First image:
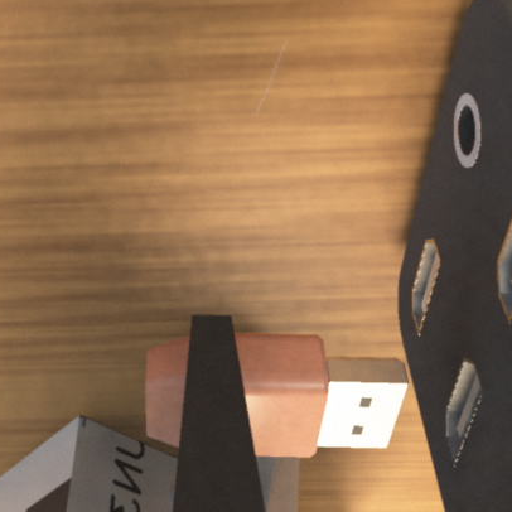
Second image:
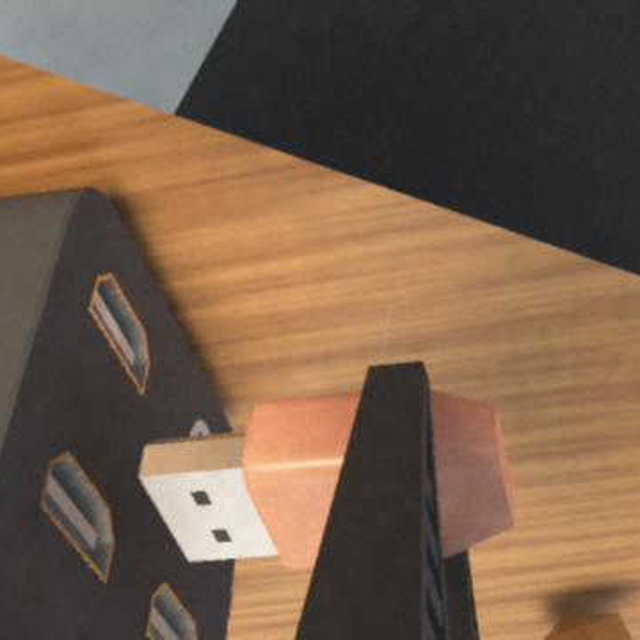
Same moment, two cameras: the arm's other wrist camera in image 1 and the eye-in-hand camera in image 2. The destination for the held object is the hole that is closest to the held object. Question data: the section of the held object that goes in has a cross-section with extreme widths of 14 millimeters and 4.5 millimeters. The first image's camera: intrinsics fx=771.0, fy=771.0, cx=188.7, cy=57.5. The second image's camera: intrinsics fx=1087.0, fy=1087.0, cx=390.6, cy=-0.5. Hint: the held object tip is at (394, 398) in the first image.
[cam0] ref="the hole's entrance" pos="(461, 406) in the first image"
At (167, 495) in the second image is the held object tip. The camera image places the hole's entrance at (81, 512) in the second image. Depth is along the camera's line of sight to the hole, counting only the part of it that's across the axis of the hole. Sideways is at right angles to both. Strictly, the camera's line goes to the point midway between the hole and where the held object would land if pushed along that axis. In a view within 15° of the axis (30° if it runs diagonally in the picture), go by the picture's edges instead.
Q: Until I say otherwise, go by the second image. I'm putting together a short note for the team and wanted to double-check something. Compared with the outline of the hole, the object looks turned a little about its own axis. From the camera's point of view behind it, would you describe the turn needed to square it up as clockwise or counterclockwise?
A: Counterclockwise
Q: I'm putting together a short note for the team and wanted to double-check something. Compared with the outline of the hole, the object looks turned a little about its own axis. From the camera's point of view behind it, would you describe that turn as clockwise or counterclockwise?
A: Clockwise
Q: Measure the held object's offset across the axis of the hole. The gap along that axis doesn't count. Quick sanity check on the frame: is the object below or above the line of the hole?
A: Above
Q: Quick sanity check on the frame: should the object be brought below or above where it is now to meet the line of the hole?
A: Below
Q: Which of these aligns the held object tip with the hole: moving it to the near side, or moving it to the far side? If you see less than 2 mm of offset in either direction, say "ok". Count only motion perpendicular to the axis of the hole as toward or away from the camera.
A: ok
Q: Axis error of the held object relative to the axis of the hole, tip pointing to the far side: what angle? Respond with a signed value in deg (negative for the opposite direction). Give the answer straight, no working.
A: 0
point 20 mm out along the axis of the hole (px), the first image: (290, 402)
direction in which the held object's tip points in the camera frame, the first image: [1.00, 0.02, 0.00]
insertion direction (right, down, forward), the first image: [1.00, 0.02, 0.00]
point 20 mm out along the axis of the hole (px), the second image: (307, 493)
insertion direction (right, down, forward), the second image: [-0.98, 0.14, 0.12]
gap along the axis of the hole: 8 mm
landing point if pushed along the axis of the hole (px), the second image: (83, 502)
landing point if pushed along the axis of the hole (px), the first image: (459, 400)
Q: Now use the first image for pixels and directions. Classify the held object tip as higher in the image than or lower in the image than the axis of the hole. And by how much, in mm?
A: higher, 1 mm
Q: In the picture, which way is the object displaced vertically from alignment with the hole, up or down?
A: Up
